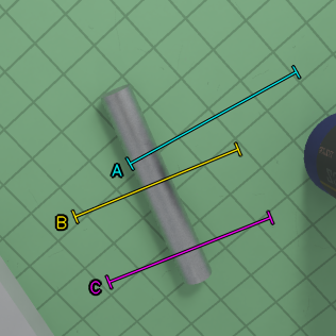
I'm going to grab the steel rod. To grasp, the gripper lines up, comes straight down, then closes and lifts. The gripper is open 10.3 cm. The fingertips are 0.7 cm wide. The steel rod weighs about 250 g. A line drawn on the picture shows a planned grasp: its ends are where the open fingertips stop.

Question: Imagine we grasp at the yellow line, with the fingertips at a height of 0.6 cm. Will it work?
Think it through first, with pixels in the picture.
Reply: Open fingertips: [75, 216] and [238, 149]
Way in: clear.
The fingers overlap it by 1.3 cm from their tips.
Width at the pads: 1.8 cm
Once gripped, the pads press on it head-on.
Weight: about 250 g
Center of mass: [157, 185], 0.0 cm horizontally from the middle of where it's gripped
The pads can hold that.
Answer: Yes.
